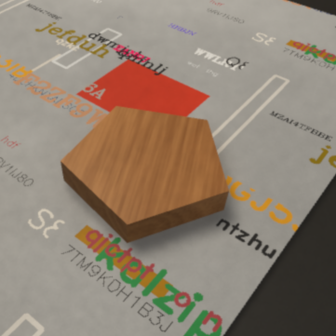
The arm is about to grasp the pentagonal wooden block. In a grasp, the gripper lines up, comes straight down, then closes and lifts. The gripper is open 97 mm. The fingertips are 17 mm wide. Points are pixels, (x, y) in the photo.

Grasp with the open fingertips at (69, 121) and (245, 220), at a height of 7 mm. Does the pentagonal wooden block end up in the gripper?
Yes
